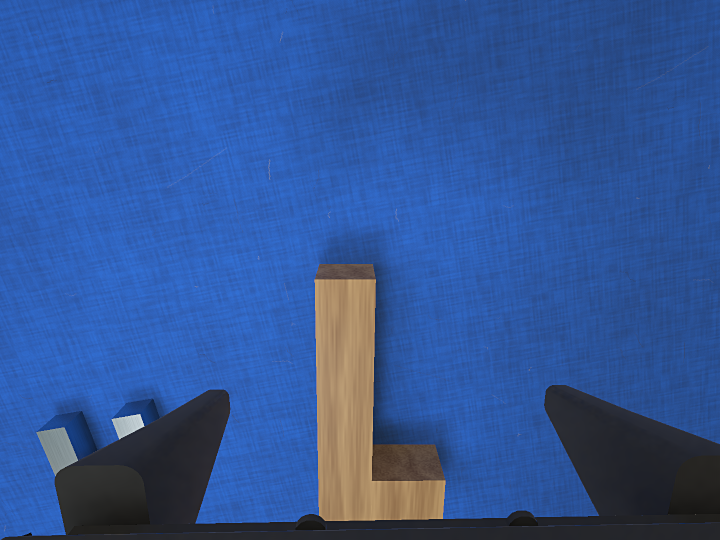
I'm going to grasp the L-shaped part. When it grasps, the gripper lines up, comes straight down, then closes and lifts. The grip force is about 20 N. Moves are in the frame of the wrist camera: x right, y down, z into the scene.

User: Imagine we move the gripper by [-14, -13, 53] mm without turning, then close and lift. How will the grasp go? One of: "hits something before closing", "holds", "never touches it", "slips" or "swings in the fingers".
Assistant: never touches it

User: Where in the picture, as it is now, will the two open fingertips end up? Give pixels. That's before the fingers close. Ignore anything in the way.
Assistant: [236, 329] and [456, 327]
